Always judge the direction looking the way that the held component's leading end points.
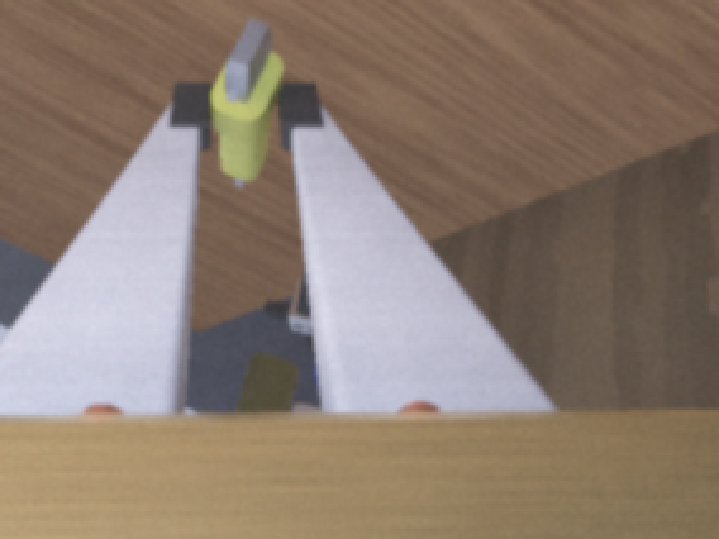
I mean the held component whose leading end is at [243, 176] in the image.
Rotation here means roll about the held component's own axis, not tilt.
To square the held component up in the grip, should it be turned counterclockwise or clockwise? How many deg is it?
Counterclockwise, 24°

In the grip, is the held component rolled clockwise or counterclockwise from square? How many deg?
Clockwise, 24°
